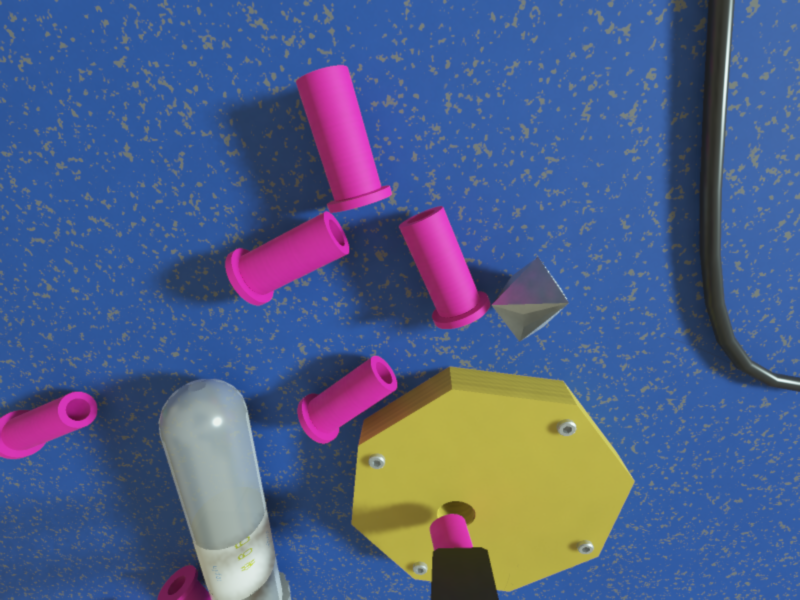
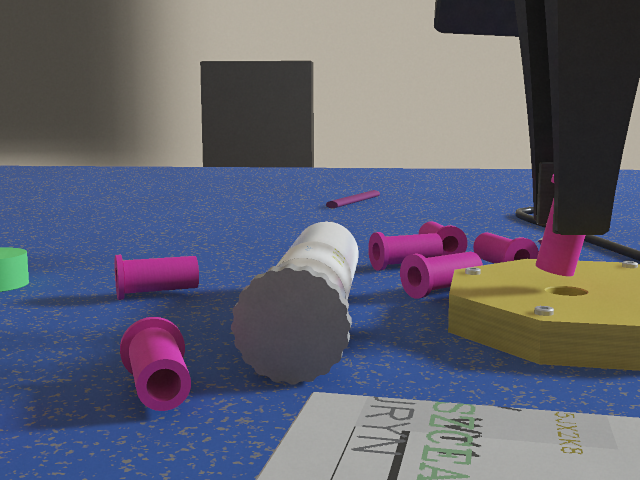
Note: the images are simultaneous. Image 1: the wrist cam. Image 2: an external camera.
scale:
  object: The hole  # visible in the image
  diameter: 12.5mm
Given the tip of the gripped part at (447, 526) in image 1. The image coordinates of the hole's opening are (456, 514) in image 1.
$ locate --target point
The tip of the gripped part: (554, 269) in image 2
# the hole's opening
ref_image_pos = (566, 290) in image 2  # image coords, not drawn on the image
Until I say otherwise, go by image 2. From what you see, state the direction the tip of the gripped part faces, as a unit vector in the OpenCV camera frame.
[-0.19, 0.95, 0.25]

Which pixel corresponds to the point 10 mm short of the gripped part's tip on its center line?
(562, 239)

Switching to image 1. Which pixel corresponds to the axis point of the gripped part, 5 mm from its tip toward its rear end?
(451, 541)

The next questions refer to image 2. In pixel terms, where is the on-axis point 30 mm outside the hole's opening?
(571, 195)

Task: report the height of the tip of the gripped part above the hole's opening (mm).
6.2 mm

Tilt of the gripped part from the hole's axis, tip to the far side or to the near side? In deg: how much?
Far side, 1°

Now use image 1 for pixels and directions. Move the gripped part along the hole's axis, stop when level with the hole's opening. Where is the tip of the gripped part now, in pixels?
(446, 509)

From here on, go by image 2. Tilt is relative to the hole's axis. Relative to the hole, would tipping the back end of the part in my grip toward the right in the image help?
No

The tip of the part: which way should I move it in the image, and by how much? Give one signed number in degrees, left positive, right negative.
-12°

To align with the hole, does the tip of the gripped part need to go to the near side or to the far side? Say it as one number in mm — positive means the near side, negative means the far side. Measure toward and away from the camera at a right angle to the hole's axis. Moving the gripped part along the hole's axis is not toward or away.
1.6

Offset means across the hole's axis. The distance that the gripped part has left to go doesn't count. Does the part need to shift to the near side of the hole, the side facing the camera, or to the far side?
near

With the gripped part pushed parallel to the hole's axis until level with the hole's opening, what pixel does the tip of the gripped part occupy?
(553, 288)

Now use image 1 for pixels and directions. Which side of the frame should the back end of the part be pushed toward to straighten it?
Left

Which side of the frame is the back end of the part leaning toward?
Right
